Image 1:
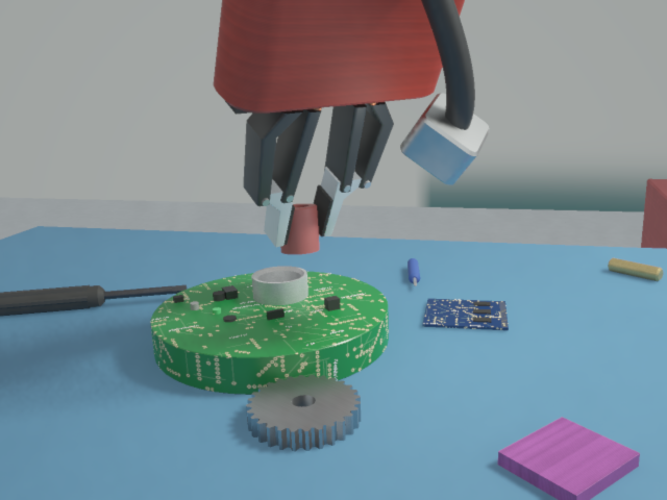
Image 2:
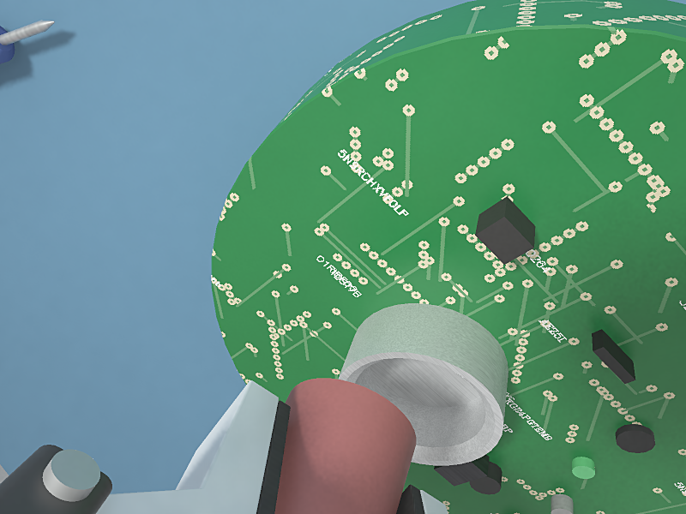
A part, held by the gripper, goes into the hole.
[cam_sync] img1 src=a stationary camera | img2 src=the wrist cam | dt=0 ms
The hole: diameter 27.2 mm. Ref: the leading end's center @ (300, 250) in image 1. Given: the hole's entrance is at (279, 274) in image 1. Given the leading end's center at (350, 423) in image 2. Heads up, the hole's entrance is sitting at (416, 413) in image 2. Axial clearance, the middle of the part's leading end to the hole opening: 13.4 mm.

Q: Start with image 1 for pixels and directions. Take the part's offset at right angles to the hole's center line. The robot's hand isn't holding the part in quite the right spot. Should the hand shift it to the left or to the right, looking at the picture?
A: It should shift it to the left.

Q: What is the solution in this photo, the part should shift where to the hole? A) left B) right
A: A

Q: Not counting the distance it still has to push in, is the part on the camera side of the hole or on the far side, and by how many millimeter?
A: On the far side, 4.2 mm.

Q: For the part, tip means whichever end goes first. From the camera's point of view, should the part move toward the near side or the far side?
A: Toward the near side.

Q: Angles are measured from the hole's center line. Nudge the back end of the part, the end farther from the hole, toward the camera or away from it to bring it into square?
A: Toward the camera

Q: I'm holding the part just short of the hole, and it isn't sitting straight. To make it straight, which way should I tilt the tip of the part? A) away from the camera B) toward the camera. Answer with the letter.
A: A

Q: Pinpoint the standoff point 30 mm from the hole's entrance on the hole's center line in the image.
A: (276, 227)

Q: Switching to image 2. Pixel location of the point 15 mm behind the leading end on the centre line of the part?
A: (319, 500)

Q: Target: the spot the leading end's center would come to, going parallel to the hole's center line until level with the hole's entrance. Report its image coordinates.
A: (368, 368)

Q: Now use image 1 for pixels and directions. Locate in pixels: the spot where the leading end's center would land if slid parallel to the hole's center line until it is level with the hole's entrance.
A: (301, 271)

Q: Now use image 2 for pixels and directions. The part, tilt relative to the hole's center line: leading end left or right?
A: right

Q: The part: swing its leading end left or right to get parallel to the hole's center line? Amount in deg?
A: left, 3°

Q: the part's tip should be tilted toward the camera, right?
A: no

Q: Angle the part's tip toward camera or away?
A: away
